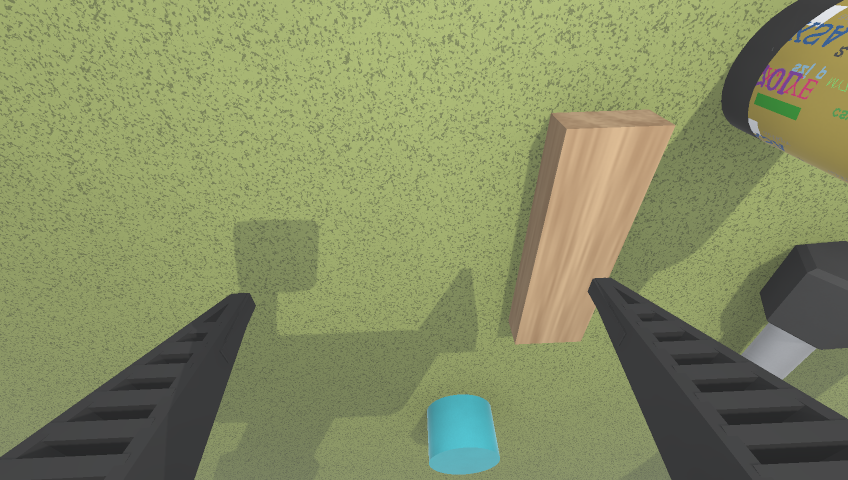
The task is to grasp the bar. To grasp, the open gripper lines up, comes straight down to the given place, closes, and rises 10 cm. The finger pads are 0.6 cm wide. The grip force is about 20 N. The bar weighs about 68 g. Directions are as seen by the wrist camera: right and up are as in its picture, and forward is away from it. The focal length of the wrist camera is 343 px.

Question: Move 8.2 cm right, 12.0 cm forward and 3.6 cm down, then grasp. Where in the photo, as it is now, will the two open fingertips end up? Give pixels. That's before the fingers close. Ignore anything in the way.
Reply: (471, 322) and (626, 315)

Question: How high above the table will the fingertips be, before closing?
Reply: 0.8 cm

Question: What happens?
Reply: It's held firmly, and lifts cleanly.

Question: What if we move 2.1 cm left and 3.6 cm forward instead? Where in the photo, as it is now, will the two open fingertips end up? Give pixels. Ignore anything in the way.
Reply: (244, 284) and (494, 273)

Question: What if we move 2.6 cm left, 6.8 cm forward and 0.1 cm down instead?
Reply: (269, 278) and (472, 269)

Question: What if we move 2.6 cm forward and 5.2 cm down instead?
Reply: (288, 425) and (556, 412)

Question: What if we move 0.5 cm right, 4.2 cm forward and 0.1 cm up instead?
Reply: (315, 280) and (554, 269)

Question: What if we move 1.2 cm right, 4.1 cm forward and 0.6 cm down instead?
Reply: (329, 295) and (570, 285)

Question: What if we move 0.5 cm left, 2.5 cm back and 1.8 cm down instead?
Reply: (179, 397) and (620, 377)

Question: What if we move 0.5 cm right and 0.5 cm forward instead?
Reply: (276, 296) and (598, 282)

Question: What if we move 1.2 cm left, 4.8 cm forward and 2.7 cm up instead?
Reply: (279, 219) and (510, 210)
